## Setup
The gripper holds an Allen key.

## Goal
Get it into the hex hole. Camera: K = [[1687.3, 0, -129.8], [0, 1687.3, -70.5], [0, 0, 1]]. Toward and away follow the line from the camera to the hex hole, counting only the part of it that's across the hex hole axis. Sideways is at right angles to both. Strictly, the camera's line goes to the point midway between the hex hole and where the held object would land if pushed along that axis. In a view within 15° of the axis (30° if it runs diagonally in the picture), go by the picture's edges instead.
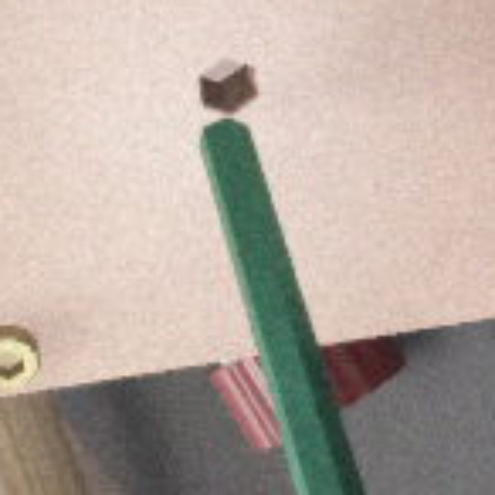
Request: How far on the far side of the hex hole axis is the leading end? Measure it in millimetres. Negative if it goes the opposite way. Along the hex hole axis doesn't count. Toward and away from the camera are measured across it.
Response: 2
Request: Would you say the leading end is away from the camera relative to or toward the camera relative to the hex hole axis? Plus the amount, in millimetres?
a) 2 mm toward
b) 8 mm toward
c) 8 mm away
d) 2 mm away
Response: d
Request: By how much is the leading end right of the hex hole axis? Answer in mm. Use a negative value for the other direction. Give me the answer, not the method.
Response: -2
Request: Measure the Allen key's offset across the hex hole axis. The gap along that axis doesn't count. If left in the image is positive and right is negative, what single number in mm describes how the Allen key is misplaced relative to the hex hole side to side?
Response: +2 mm
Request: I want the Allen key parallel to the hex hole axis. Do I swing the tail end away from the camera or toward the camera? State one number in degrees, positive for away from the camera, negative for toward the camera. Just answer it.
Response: -15
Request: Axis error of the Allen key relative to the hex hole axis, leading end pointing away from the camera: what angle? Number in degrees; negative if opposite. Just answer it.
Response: -15
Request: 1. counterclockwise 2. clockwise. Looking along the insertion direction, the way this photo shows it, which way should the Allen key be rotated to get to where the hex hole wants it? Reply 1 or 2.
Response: 1
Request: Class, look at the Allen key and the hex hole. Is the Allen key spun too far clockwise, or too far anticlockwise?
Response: clockwise
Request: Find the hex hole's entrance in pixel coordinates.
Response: (229, 87)
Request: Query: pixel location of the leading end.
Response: (222, 133)
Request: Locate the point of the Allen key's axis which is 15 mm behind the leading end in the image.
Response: (272, 297)
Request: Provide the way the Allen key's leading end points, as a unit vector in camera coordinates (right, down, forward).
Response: [-0.06, -0.64, 0.76]
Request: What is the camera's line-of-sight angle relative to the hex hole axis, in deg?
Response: 33
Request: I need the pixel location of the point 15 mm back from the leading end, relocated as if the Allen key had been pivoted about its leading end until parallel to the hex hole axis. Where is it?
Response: (270, 253)
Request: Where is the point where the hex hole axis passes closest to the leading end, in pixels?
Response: (235, 100)
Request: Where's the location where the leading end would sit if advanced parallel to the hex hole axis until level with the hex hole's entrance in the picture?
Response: (217, 119)
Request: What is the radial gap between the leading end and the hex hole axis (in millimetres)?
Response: 3
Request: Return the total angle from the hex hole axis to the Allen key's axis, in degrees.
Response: 16
